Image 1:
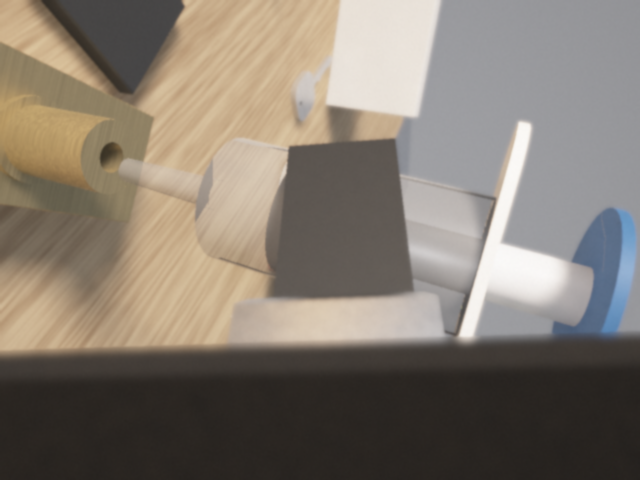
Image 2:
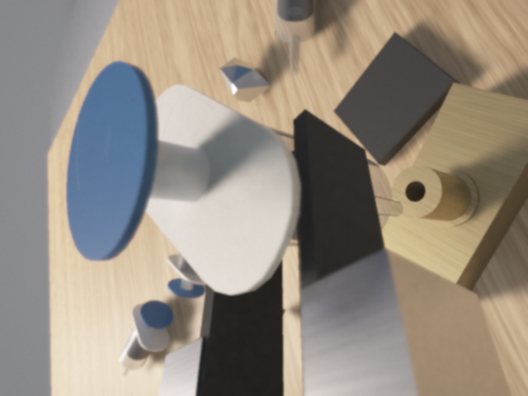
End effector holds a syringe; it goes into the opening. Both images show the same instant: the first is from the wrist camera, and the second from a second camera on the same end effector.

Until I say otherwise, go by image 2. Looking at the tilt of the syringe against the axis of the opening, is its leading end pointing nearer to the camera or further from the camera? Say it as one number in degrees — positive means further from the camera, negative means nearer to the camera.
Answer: 2.6
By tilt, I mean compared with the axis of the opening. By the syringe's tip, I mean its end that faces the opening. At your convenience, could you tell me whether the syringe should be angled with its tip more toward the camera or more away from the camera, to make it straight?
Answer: Toward
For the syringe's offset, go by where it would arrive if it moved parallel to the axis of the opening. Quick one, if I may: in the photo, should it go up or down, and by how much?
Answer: Up, 6 mm
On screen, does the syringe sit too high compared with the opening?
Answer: No
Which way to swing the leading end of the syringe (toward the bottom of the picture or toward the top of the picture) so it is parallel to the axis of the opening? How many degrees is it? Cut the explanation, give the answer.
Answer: 0.8° up
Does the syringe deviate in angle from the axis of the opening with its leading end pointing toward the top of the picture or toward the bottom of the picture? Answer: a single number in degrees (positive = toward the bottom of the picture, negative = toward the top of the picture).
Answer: 0.8
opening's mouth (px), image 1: (111, 157)
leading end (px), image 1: (127, 170)
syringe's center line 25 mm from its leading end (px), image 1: (237, 200)
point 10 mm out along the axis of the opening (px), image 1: (149, 165)
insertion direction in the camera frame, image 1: [-0.92, -0.23, 0.31]
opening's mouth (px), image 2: (415, 191)
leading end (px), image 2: (395, 208)
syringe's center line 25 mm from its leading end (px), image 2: (346, 200)
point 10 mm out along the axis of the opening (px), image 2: (398, 187)
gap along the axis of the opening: 10 mm
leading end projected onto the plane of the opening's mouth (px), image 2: (412, 211)
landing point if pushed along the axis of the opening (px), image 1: (88, 161)
